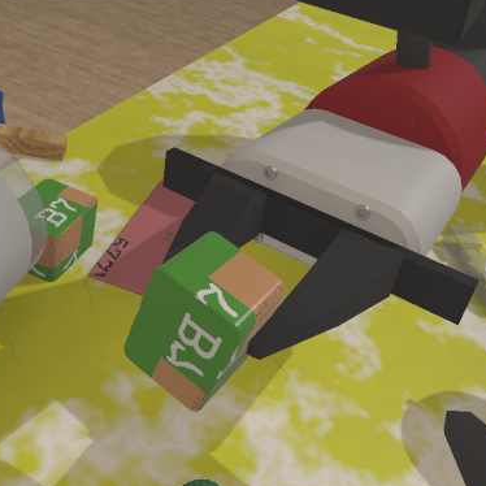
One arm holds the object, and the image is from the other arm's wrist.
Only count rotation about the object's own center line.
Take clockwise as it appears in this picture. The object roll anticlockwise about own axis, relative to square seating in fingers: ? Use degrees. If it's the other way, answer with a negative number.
-12

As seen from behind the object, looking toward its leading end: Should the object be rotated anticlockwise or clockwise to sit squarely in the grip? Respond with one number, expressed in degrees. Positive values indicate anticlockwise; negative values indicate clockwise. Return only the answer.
-12
